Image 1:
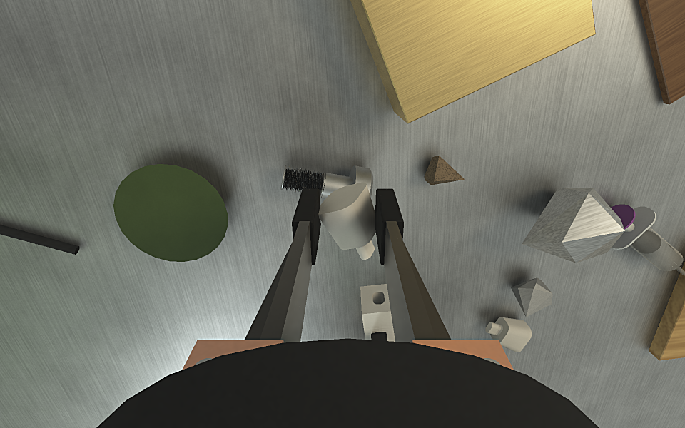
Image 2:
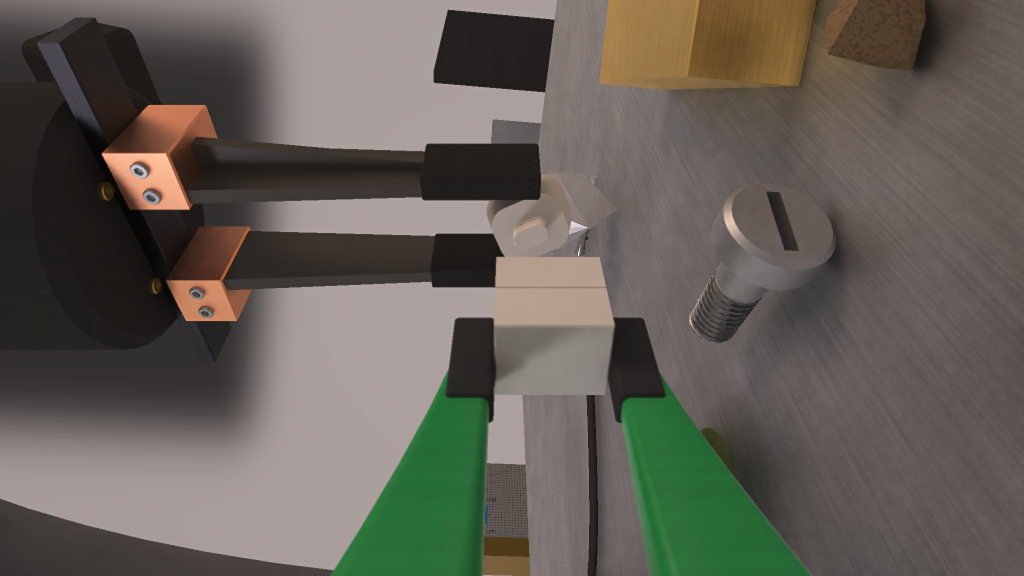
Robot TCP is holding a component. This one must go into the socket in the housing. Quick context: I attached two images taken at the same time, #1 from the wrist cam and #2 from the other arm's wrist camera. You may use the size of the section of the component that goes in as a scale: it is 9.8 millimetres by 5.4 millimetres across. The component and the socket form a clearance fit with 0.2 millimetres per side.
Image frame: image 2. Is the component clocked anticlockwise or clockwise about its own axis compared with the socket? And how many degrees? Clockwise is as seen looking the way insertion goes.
Clockwise, 24°
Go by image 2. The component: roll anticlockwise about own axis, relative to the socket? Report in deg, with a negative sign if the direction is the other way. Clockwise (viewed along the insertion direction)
-24
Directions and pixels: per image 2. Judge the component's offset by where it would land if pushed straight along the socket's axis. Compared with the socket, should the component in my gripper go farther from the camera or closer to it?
It should go closer to the camera.
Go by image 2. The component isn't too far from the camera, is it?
Yes, it is.
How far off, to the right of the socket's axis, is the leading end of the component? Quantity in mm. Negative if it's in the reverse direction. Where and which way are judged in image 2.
-2.9
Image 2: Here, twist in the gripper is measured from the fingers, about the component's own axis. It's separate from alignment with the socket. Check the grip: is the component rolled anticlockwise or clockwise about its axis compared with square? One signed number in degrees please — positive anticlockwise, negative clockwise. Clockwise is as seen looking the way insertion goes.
-24
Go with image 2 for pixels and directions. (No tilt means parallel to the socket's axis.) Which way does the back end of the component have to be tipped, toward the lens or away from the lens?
Toward the lens
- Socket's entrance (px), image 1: [378, 297]
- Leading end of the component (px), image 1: [368, 253]
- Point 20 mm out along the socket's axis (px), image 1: [374, 264]
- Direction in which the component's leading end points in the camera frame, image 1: [0.40, 0.83, 0.38]
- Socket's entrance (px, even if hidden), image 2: [546, 290]
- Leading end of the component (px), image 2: [531, 237]
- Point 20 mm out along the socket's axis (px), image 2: [542, 245]
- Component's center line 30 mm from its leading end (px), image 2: [529, 214]
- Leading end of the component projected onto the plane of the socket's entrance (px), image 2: [534, 299]
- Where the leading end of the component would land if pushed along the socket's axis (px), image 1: [374, 301]
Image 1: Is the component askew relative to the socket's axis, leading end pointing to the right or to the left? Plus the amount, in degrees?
Right, 16°
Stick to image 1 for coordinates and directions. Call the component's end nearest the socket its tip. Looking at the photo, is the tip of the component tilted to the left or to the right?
To the right.
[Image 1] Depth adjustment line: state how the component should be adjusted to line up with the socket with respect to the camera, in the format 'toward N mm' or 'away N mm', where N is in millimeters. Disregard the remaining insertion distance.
away 2.7 mm
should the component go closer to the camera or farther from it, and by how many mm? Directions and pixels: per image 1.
farther from the camera, 2.7 mm
